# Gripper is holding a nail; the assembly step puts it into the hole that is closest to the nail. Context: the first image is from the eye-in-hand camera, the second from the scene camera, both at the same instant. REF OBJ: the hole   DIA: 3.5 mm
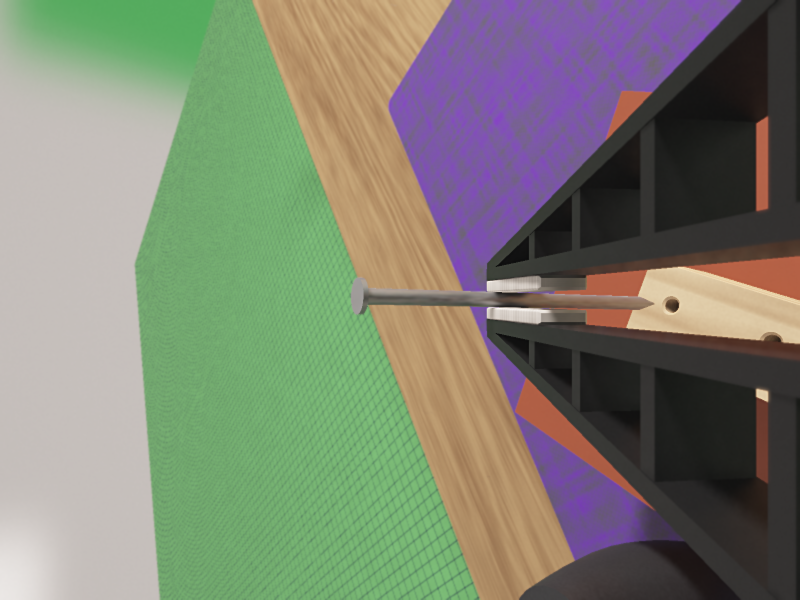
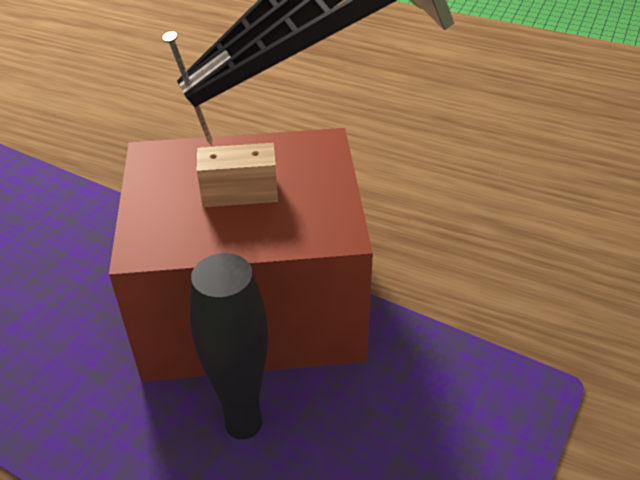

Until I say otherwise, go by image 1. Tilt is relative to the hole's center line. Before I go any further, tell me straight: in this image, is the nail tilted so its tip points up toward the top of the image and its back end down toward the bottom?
Yes
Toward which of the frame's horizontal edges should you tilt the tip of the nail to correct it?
Toward the bottom edge
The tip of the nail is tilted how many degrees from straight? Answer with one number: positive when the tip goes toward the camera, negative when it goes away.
+10.6°
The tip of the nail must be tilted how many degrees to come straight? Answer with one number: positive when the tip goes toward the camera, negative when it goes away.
-10.6°
